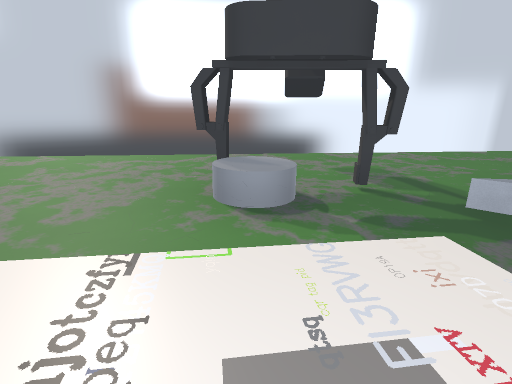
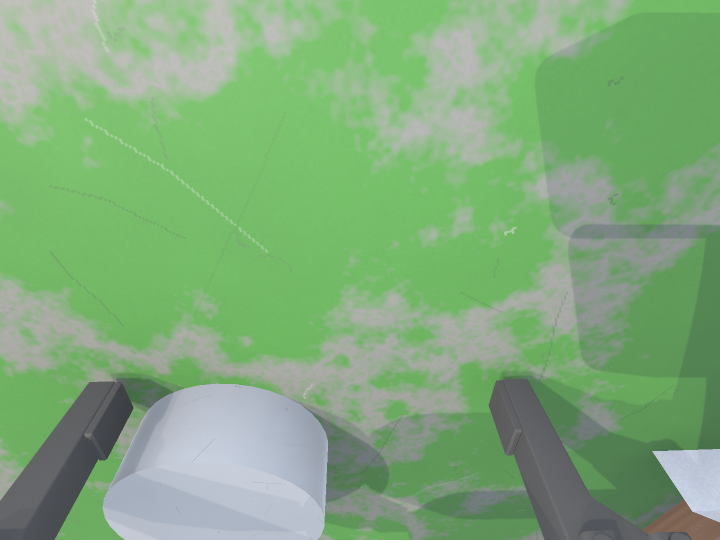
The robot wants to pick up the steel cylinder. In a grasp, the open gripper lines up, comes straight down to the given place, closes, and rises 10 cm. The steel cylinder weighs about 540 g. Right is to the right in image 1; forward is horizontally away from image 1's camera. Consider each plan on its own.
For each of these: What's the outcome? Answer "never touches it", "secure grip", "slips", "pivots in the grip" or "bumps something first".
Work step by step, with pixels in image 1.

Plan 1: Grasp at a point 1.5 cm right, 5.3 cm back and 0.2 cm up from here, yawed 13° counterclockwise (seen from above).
Open fingertips: [246, 197] and [395, 194]
Their height above the table: 0.7 cm
Way in: a finger hits the steel cylinder at [245, 171].
Answer: bumps something first

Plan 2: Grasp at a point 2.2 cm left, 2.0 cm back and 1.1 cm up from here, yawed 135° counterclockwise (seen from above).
Open fingertips: [228, 162] and [318, 186]
Their height above the table: 1.6 cm
Way in: clear.
The fingers overlap it by 0.8 cm from their tips.
Width at the pads: 5.8 cm
Once gripped, the pads press on it about 15° from head-on.
Weight: about 540 g
Center of mass: [254, 179], 1.2 cm horizontally from the middle of where it's gripped
The pads can hold that.
Answer: secure grip

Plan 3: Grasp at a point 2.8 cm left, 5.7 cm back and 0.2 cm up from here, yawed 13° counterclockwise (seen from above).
Open fingertips: [176, 199] and [332, 195]
Their height above the table: 0.7 cm
Way in: clear.
The fingers overlap it by 1.7 cm from their tips.
They meet a corner or a slope.
That's too steep for friction to hold.
Answer: slips

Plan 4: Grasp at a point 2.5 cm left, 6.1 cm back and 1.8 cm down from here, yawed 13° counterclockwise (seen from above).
Open fingertips: [181, 231] and [337, 225]
Their height above the table: -1.3 cm
Way in: a finger hits the table at [336, 205].
Answer: bumps something first

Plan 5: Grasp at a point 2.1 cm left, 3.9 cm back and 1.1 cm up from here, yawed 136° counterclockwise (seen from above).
Open fingertips: [226, 165] and [327, 193]
Their height above the table: 1.6 cm
Way in: clear.
The fingers overlap it by 0.8 cm from their tips.
Width at the pads: 6.0 cm
Once gripped, the pads press on it head-on.
Weight: about 540 g
Center of mass: [254, 179], 0.1 cm horizontally from the middle of where it's gripped
The pads can hold that.
Answer: secure grip

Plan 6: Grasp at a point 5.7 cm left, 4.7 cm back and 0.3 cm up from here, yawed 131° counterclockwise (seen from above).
Open fingertips: [185, 177] and [258, 214]
Their height above the table: 0.7 cm
Way in: clear.
The fingers overlap it by 1.7 cm from their tips.
They meet a corner or a slope.
That's too steep for friction to hold.
Answer: slips

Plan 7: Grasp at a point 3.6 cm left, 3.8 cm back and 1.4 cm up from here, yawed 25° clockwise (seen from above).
Open fingertips: [192, 164] and [316, 182]
Their height above the table: 1.9 cm
Way in: clear.
The fingers overlap it by 0.5 cm from their tips.
Width at the pads: 5.8 cm
Once gripped, the pads press on it about 15° from head-on.
Weight: about 540 g
Center of mass: [254, 179], 1.1 cm horizontally from the middle of where it's gripped
The pads can hold that.
Answer: secure grip

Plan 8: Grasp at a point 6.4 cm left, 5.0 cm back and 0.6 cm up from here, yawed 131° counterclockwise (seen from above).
Open fingertips: [176, 174] and [245, 210]
Their height above the table: 1.0 cm
Way in: clear.
Between the pads: nothing. They close 0.4 cm to the side of it.
Answer: never touches it
